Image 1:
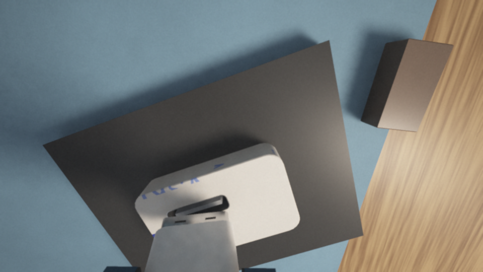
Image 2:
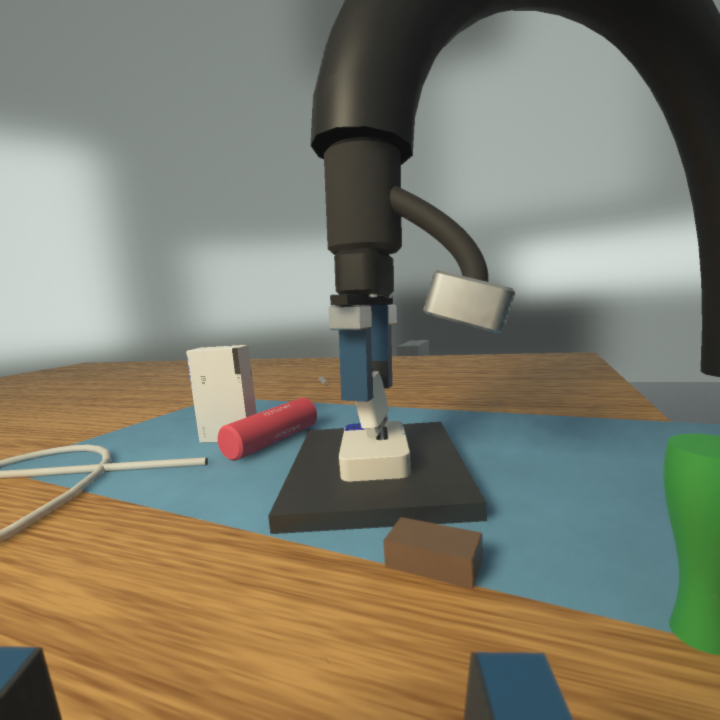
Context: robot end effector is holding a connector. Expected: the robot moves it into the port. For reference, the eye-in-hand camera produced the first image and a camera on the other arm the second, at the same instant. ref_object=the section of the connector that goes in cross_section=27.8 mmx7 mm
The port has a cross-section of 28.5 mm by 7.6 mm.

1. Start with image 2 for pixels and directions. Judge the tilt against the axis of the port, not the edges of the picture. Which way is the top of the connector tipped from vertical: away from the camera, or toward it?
toward
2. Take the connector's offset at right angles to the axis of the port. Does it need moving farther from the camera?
No.
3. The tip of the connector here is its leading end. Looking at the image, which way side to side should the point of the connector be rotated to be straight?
Left
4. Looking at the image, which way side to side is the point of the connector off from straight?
Right
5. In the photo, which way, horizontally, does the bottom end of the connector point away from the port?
Right
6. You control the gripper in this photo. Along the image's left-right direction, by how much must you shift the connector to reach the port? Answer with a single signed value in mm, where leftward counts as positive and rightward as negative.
-2.1 mm
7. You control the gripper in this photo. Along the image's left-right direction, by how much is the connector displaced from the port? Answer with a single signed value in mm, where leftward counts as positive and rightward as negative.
+2.1 mm
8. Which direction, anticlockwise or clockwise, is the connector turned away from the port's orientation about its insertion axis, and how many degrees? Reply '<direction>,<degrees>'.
clockwise,20
